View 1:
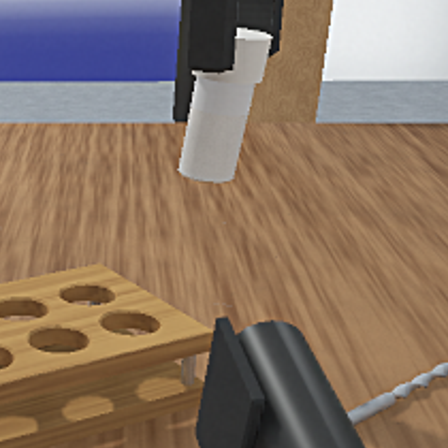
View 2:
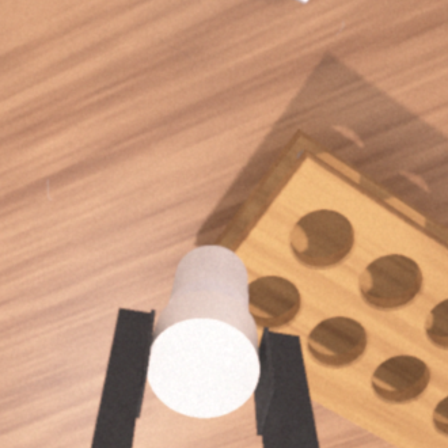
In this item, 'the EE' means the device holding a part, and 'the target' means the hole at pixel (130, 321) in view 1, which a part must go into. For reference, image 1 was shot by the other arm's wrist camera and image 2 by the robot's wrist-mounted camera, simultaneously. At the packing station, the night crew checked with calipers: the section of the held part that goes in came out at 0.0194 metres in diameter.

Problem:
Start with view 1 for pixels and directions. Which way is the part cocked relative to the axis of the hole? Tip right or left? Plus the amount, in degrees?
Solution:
Left, 6 deg
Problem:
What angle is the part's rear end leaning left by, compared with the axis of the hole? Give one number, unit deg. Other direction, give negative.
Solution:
-6
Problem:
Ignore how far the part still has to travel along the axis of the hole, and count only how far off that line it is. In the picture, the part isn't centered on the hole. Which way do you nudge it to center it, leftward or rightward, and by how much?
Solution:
Leftward, 22 mm
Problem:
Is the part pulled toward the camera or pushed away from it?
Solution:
pushed
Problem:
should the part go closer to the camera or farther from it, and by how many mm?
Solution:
closer to the camera, 30 mm
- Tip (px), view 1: [205, 176]
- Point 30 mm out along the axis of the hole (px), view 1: [135, 241]
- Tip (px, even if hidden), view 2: [211, 277]
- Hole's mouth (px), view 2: [322, 239]
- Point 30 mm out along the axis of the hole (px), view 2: [335, 284]
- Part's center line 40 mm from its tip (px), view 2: [204, 349]
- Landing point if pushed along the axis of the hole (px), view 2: [212, 210]
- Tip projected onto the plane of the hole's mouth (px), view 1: [194, 292]
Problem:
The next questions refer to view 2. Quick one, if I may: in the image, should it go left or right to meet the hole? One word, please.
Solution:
right
